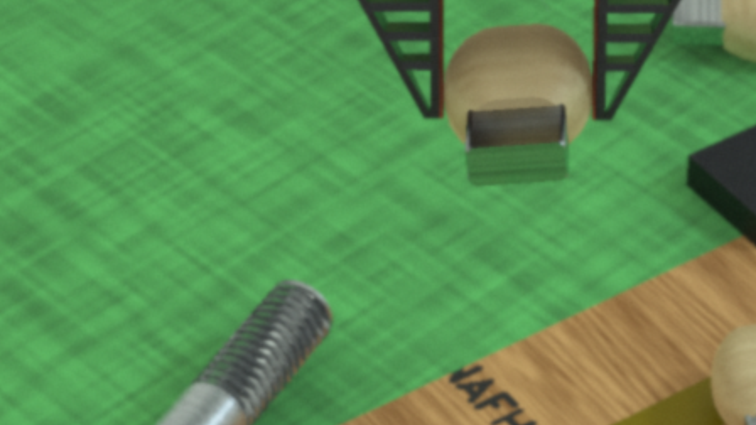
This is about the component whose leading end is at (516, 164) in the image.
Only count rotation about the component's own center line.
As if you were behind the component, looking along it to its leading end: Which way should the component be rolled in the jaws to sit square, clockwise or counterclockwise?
counterclockwise

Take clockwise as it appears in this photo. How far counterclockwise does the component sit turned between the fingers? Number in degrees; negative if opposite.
5
